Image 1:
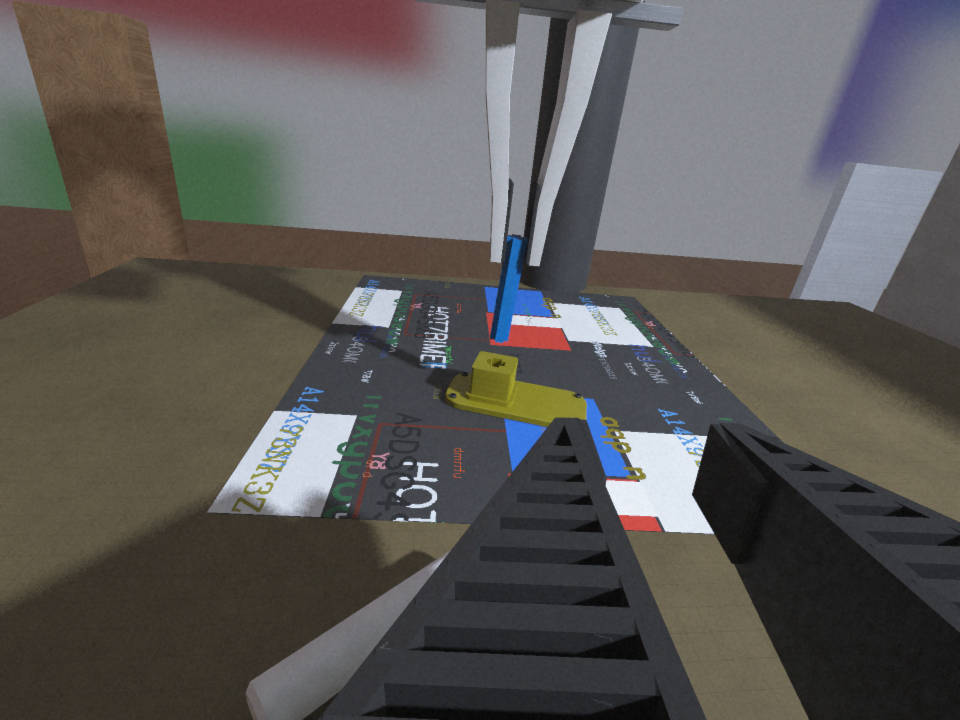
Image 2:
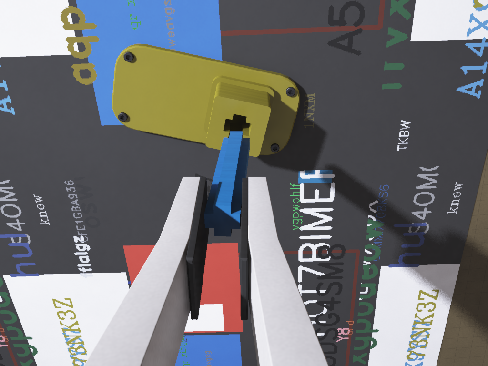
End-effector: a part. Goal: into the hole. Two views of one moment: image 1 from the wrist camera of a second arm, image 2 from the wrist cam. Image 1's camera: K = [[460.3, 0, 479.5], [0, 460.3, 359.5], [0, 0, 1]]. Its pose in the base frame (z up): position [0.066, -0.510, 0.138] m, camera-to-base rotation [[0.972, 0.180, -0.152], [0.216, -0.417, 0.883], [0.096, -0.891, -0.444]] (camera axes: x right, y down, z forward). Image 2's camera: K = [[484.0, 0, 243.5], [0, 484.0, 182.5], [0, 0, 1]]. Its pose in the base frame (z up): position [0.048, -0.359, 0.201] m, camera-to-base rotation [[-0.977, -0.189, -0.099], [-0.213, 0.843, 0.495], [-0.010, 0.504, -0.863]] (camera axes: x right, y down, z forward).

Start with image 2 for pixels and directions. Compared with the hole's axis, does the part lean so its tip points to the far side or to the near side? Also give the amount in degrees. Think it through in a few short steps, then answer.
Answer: Tip at (236, 143)
50 mm back along its center line: (224, 211)
If it were straight, that would be at (232, 220)
The difference has a component of 8.2 px to the near side
At about 2.94 px/mm, that's 8.2 / 2.94 = 2.8 mm
Its back end leans asin(2.8 / 50) = 3° that way, so its tip points to the far side
So: 3° to the far side
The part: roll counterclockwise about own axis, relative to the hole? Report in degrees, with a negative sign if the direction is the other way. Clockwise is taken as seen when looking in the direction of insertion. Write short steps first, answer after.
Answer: Across its tip, its midline runs from (223, 143) to (249, 143)
Matched to the hole, that would run from (223, 140) to (249, 146)
So it's rolled about 12° counterclockwise
So: +12
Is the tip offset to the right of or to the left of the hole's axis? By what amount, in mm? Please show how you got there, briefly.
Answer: Tip at (236, 143), hole at (237, 127)
Gap along the axis ≈ 14.7 mm
Pushed straight in, it lands at (237, 127)
Its miss has a component of 0.1 px left
Scale that way ≈ 2.51 px/mm
Offset = 0.1 / 2.51 = 0.0 mm
So: 0.0 mm
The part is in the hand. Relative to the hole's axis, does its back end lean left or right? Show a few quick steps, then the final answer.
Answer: Tip at (236, 143)
50 mm back along its center line: (224, 211)
If it were straight, that would be at (232, 220)
The difference has a component of 8.8 px left
At about 3.55 px/mm, that's 8.8 / 3.55 = 2.5 mm
Its back end leans asin(2.5 / 50) = 3° that way, so its tip points right
So: left
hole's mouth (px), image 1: (495, 362)
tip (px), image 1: (498, 338)
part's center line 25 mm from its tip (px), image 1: (506, 295)
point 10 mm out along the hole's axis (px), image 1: (497, 346)
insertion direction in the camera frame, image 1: [-0.10, 0.89, 0.44]
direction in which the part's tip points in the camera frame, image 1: [-0.14, 0.86, 0.49]
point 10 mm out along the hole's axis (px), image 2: (237, 138)
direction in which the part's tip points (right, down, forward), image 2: [0.06, -0.45, 0.89]
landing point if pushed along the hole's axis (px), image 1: (495, 362)
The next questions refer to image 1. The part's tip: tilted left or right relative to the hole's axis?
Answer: left
